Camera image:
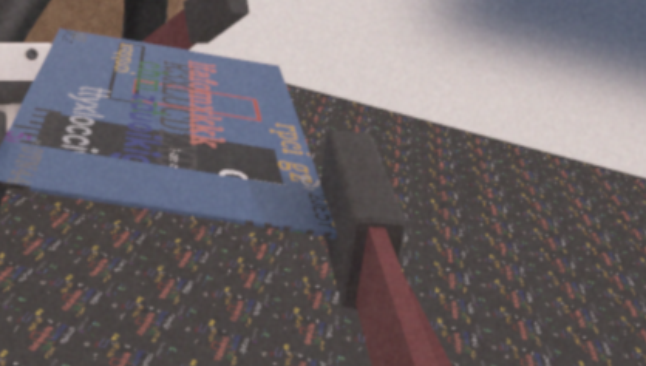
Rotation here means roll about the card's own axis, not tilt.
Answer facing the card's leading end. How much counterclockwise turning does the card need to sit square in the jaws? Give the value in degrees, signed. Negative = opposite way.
-6
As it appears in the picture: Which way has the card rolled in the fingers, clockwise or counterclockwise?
clockwise
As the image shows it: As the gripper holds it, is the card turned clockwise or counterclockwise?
clockwise
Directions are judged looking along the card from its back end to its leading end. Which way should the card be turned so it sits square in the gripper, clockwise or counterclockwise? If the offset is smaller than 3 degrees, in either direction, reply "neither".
counterclockwise
